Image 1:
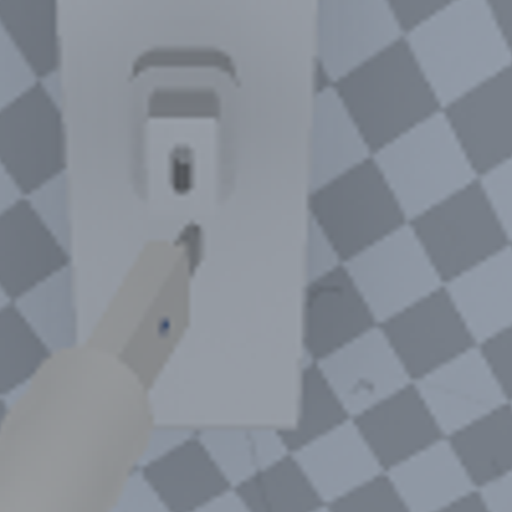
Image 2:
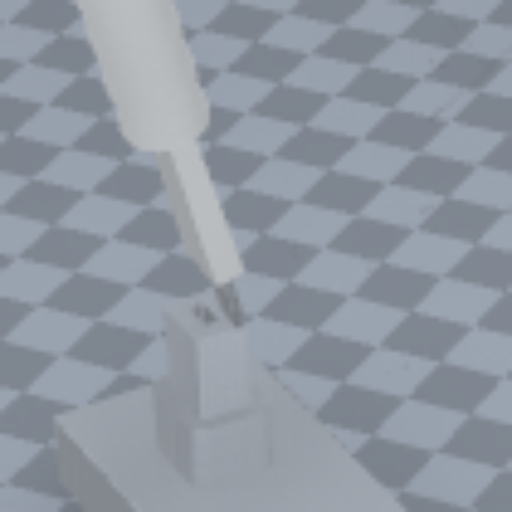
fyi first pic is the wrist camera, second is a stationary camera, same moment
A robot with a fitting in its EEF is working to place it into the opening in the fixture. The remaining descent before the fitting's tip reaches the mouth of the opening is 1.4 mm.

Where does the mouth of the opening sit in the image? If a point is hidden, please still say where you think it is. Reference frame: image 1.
[182, 169]
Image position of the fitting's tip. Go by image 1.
[197, 236]
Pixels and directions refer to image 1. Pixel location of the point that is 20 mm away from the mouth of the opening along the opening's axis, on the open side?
[178, 241]
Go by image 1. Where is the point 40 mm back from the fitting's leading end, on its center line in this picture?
[53, 473]
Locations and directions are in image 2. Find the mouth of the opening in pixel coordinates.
[203, 314]
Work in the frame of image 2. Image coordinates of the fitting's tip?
[236, 322]
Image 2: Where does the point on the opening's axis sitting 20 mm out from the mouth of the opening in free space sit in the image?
[191, 159]
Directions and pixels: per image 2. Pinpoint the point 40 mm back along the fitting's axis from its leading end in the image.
[144, 59]
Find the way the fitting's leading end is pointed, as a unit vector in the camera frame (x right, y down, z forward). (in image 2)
[0.19, 0.74, 0.65]
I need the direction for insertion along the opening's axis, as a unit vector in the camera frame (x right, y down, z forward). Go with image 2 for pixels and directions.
[0.03, 0.88, 0.47]
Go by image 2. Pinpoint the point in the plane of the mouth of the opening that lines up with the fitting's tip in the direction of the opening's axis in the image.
[237, 333]
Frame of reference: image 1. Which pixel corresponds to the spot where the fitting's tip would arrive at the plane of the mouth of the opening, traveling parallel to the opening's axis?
[197, 231]
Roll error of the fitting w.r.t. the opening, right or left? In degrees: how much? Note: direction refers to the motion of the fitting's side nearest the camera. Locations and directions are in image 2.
Can't tell exactly from this view: somewhere between 22.0° left and 6.0° right. I'd look again from closer, or from another side.
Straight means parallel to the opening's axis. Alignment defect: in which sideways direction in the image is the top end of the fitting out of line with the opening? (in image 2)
Left
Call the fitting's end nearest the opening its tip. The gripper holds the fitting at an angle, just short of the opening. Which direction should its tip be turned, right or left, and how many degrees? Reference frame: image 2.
Left, 10.6 degrees
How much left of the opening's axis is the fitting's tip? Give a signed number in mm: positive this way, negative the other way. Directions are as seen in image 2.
-3.5
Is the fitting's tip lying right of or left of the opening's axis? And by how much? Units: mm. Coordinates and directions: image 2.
right, 3.5 mm
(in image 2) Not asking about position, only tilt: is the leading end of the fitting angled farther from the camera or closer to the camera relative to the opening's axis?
farther
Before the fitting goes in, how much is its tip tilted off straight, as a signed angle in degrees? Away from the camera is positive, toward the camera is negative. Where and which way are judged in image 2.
+11.9°
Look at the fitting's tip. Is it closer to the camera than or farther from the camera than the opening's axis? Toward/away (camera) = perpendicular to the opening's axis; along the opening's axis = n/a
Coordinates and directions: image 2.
closer
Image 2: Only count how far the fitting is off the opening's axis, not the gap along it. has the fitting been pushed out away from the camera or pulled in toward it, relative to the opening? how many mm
pulled in toward the camera, 4.5 mm
